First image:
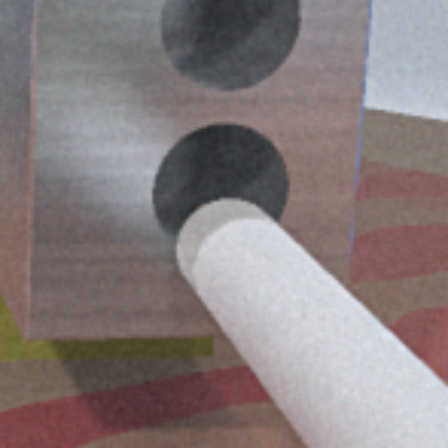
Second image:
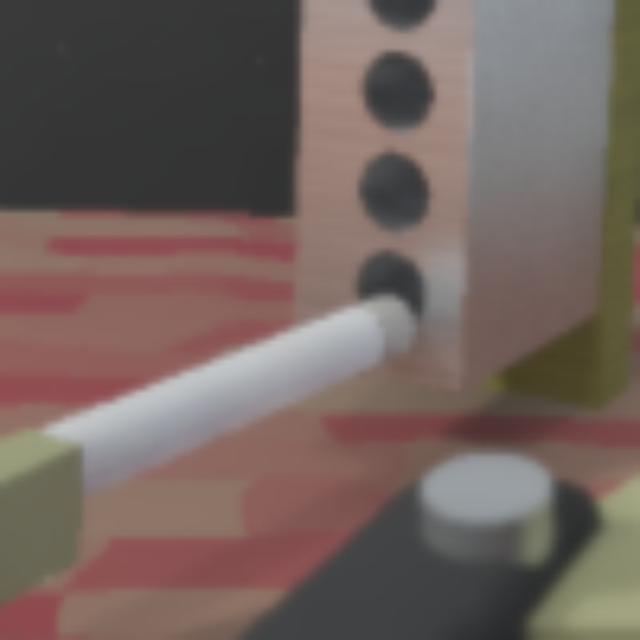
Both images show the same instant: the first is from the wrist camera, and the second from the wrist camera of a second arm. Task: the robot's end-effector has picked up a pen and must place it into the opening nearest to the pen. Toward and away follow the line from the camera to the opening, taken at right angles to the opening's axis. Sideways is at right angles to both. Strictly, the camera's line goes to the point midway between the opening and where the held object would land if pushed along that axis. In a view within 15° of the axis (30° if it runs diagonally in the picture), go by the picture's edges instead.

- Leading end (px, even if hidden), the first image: [225, 246]
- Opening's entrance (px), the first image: [220, 191]
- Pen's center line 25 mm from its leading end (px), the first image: [280, 309]
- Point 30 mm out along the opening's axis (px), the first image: [307, 261]
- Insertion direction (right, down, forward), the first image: [-0.02, -0.28, 0.96]
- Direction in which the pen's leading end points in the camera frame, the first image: [0.03, -0.28, 0.96]
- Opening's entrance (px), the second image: [391, 290]
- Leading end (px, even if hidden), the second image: [392, 324]
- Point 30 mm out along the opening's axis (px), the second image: [294, 334]
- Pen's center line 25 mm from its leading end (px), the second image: [306, 360]
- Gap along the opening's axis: 0.4 mm
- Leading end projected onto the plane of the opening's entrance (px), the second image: [393, 323]
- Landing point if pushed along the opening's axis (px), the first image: [224, 245]

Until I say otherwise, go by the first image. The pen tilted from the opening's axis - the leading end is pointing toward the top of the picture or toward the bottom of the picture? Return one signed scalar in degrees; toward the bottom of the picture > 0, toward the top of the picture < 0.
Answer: 0

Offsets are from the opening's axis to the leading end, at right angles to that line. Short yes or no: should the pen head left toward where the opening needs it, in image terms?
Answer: Yes

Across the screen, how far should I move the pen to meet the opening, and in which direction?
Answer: 0.8 mm to the left

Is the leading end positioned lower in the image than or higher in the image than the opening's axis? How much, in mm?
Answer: 5.9 mm lower

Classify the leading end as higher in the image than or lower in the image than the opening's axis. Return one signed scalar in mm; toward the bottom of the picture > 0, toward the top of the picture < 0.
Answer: 5.9

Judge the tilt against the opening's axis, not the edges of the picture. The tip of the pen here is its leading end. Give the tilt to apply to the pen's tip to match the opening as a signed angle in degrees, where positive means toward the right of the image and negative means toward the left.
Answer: -3°

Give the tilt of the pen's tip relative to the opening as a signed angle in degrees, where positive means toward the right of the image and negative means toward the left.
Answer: +3°
